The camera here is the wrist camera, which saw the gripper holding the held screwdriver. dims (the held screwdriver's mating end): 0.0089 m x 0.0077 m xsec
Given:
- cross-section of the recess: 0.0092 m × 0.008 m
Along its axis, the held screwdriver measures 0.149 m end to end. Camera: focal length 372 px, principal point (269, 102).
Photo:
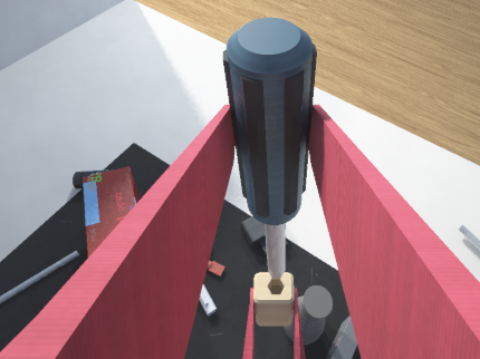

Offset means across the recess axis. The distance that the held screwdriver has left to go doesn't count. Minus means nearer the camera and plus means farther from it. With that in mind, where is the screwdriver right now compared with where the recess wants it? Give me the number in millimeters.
+2 mm
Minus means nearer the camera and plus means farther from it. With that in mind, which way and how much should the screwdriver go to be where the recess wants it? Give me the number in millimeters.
-2 mm
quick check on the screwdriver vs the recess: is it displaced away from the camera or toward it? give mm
away from the camera, 2 mm
